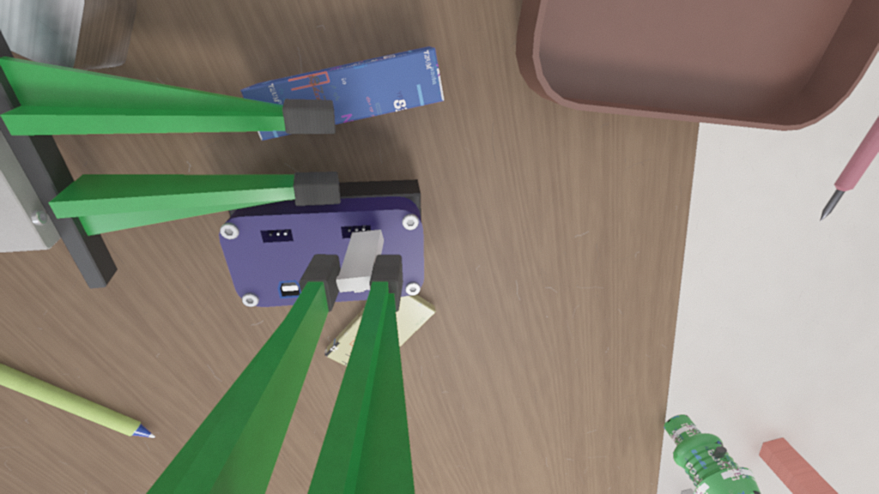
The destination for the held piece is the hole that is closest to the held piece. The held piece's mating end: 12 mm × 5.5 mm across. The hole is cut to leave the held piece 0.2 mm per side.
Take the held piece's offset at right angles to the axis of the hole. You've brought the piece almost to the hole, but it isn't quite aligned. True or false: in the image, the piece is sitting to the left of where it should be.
False
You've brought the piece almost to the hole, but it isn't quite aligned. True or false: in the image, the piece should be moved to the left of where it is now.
True
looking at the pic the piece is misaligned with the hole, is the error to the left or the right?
to the right
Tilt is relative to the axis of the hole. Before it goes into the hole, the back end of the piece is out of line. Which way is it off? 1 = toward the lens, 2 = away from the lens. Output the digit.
2
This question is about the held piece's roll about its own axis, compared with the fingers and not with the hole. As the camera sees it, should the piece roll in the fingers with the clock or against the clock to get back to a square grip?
with the clock
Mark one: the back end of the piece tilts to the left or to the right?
left
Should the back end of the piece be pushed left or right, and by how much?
Right, 6°
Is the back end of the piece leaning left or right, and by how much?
Left, 6°
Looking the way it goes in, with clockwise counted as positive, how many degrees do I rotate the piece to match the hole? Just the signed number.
+8
